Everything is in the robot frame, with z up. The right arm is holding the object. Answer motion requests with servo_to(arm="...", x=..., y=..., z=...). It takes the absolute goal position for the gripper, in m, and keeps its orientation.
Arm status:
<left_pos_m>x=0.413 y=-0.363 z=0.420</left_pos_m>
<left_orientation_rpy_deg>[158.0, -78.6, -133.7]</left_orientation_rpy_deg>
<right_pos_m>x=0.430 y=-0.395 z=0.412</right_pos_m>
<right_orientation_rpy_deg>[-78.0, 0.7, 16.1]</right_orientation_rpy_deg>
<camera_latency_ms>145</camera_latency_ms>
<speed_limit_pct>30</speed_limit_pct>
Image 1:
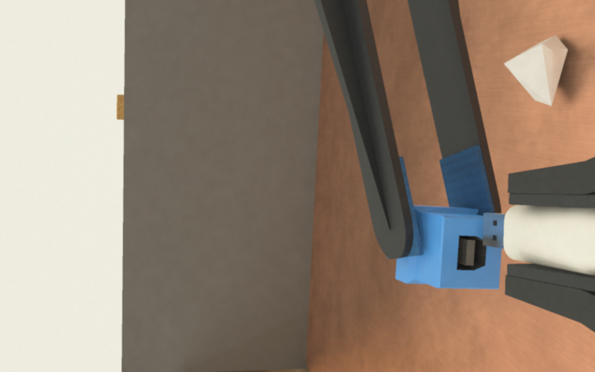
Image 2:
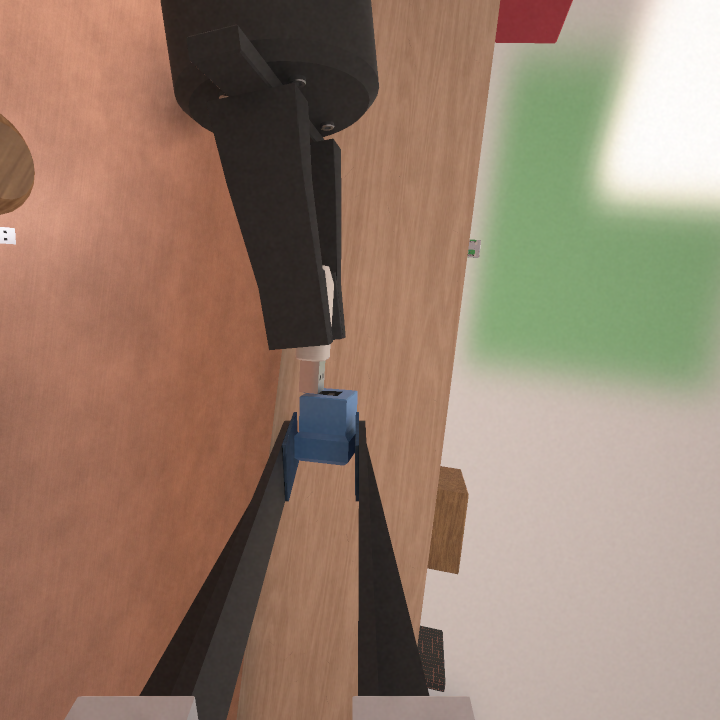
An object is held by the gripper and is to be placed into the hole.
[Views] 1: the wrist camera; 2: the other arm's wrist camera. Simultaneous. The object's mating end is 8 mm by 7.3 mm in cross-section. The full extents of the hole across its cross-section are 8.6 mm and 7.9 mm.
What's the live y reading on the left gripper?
-0.363
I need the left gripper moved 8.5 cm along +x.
servo_to(arm="left", x=0.498, y=-0.363, z=0.420)
